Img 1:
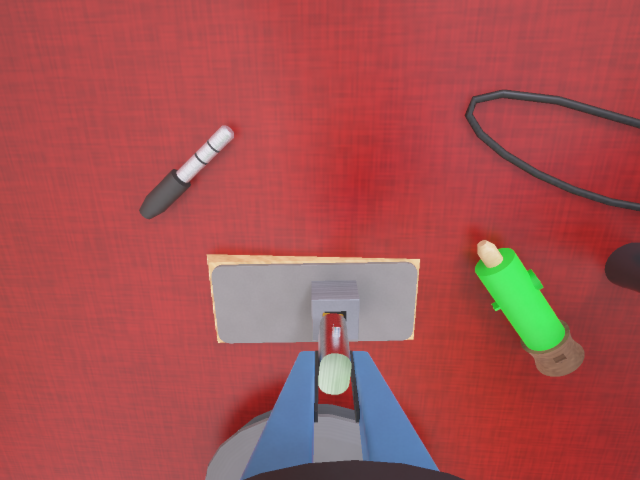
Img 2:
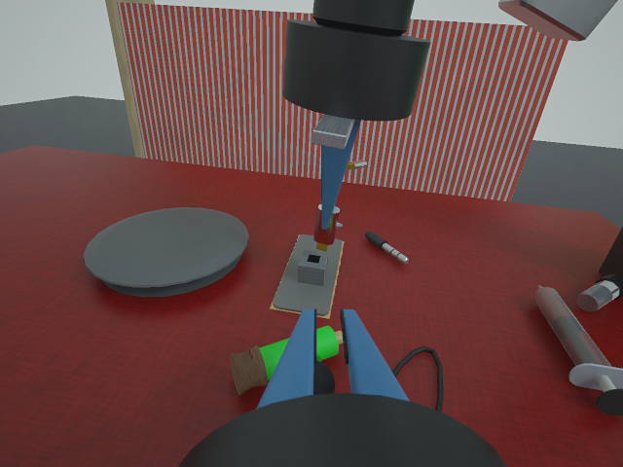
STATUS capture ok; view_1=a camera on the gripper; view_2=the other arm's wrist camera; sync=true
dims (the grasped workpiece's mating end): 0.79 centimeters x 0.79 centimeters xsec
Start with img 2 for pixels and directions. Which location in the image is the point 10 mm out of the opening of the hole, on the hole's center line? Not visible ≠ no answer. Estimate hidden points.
x=314, y=248
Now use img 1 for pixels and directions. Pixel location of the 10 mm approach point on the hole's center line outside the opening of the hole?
x=336, y=334
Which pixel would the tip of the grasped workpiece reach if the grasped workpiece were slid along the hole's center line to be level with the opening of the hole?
x=331, y=308
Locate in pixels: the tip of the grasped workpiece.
x=331, y=322
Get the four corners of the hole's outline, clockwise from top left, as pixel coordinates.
x=324, y=311, x=346, y=311, x=346, y=329, x=324, y=329
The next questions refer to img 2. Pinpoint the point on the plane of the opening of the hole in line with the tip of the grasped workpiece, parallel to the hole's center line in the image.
x=321, y=258
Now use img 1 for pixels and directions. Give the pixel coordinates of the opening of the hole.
x=335, y=320
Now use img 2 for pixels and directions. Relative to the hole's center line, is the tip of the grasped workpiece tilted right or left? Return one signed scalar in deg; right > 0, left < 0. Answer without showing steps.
-4
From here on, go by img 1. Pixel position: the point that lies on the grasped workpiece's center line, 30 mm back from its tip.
x=334, y=366
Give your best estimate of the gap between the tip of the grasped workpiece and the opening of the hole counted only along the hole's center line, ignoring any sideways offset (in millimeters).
10 mm
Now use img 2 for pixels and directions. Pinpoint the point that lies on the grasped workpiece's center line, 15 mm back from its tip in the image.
x=325, y=231
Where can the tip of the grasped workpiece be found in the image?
x=322, y=247
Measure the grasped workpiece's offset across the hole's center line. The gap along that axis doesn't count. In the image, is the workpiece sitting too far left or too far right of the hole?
Right
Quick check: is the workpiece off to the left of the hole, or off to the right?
It's off to the right.
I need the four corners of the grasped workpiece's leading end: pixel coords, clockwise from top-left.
x=318, y=243, x=329, y=246, x=326, y=252, x=316, y=249
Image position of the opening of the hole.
x=313, y=258
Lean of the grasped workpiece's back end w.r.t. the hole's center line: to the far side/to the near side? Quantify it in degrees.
0°
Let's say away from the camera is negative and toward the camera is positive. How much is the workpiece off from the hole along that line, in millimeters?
-1 mm
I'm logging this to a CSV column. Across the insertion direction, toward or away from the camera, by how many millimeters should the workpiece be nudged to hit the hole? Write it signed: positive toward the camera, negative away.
1
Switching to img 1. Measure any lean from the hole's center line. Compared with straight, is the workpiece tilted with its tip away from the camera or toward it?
It's tilted with its tip away from the camera.
